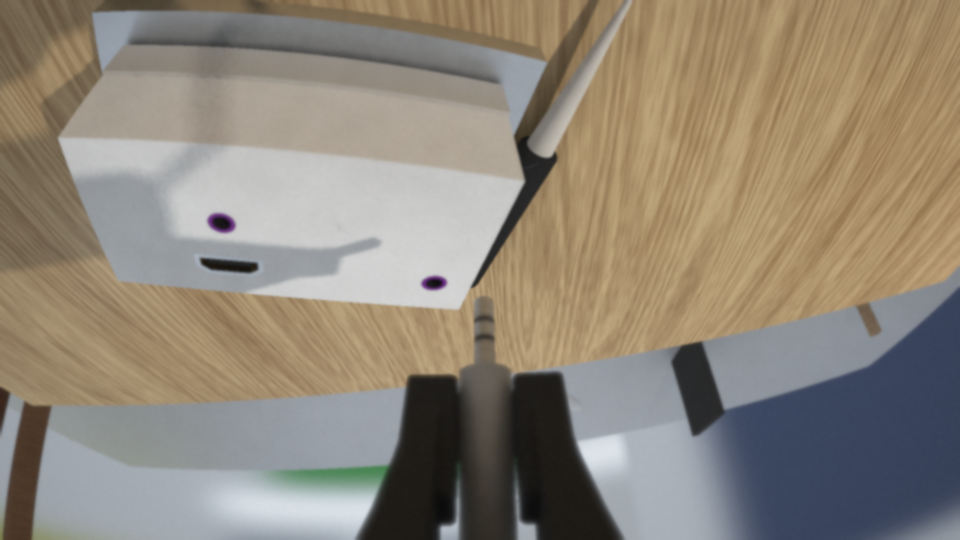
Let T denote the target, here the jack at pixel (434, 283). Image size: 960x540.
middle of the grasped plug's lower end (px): (483, 299)
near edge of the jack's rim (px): (433, 278)
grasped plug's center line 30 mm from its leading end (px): (487, 470)
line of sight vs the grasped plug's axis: 58.6°
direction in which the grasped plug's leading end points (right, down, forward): [-0.01, -0.83, 0.56]
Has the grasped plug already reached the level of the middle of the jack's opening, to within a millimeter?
no
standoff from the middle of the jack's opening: 20 mm
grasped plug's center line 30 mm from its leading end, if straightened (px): (506, 468)
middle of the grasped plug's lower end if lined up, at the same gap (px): (439, 359)
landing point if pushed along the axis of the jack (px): (472, 214)
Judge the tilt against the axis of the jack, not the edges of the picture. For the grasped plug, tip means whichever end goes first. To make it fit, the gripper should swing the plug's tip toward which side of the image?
Left
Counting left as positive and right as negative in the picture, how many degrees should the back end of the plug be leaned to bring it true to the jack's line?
-5.6°
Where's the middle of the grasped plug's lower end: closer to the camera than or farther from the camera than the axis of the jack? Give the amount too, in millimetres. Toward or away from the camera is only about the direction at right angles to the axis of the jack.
closer, 23 mm
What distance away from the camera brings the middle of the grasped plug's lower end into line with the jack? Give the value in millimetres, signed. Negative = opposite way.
23
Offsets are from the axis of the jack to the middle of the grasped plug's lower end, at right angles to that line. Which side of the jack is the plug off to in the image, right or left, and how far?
Right, 10 mm
